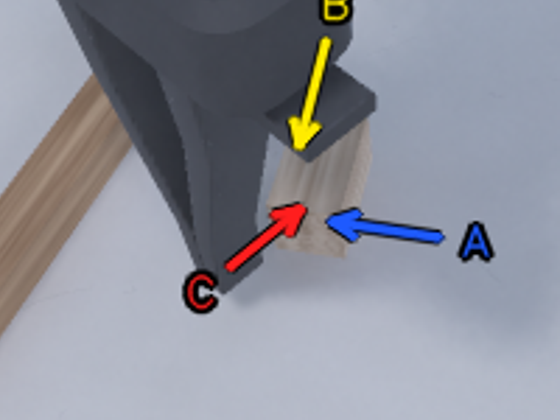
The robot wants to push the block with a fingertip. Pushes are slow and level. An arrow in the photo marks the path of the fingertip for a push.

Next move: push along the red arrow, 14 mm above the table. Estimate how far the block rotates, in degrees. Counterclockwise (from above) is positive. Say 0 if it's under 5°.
0
